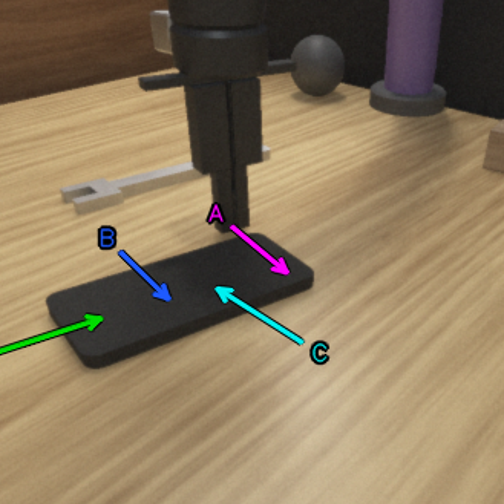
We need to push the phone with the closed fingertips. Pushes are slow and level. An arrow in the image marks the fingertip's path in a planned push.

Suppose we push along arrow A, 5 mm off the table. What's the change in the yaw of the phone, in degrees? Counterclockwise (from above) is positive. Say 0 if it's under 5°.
-31
